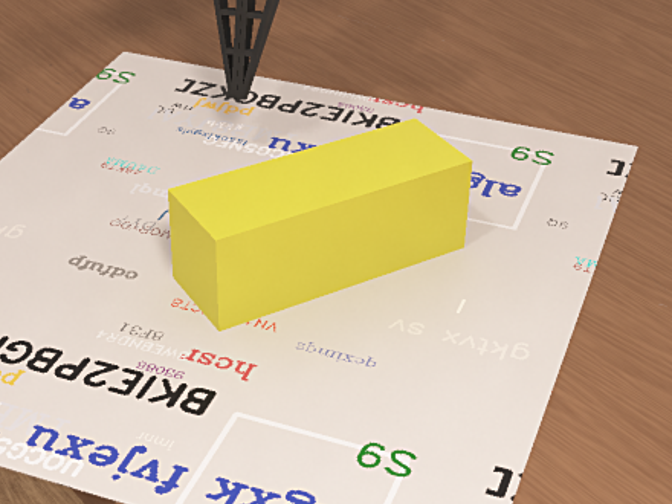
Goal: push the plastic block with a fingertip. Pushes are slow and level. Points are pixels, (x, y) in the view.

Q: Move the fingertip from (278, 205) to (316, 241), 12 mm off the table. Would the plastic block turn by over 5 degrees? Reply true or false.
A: false
